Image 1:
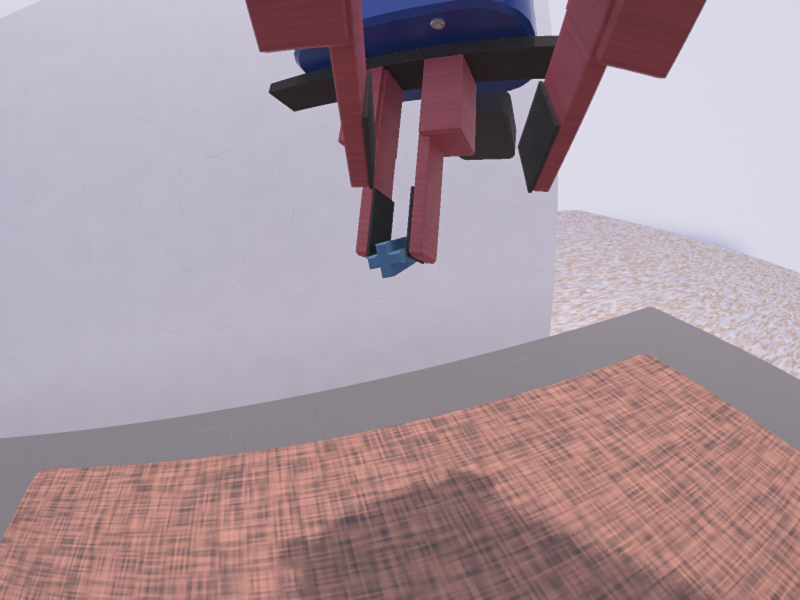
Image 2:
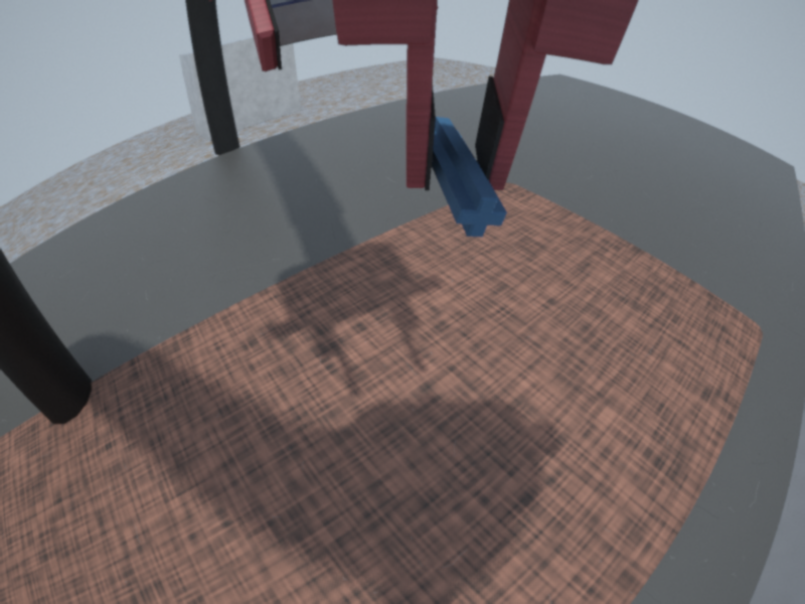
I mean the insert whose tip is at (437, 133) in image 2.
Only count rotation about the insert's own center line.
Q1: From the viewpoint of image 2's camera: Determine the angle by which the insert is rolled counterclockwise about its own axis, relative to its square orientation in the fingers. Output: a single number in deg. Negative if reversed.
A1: -10
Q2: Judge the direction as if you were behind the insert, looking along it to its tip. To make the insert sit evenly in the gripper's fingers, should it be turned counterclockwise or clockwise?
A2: counterclockwise
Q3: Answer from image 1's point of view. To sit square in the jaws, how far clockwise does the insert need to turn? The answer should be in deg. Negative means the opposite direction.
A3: 10
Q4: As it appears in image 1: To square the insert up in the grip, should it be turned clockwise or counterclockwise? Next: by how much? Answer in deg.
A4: clockwise, 10 deg
